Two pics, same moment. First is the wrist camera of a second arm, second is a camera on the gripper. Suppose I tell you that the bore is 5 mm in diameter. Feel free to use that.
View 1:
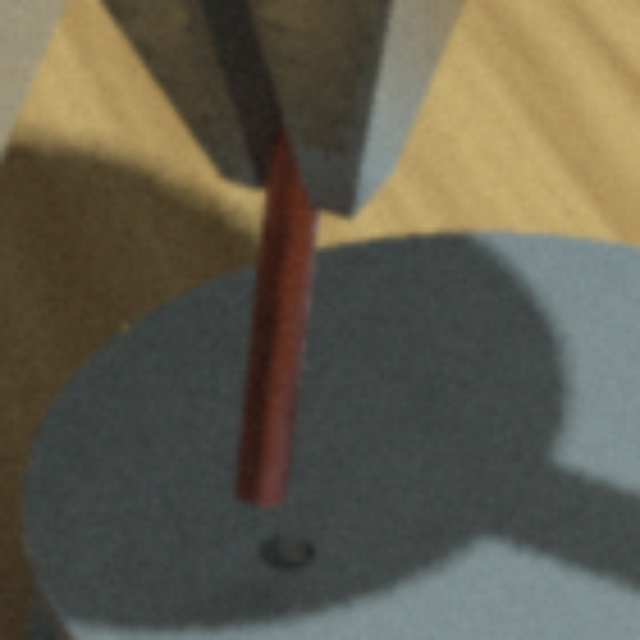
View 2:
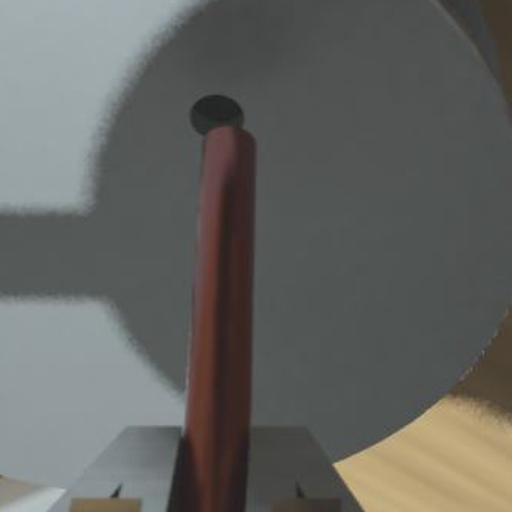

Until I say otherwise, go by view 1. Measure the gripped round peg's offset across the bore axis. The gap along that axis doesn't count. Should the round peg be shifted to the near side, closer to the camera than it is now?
No

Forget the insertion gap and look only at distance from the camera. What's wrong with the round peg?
Too close to the camera.

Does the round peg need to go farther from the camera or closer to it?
Farther from the camera, by 1 mm.

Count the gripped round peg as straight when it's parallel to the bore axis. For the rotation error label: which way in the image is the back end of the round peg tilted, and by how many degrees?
Right, 4°

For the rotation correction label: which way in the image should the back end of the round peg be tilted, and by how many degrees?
Left, 4°

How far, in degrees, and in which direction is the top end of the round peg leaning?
4° to the right

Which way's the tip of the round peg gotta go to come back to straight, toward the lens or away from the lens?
Away

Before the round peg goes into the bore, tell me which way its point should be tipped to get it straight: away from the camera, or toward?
Away

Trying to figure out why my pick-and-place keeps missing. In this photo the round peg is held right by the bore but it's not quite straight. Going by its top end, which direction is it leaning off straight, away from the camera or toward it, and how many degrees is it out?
Away from the camera, 9°

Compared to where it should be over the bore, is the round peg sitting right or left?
left

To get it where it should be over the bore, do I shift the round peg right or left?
right
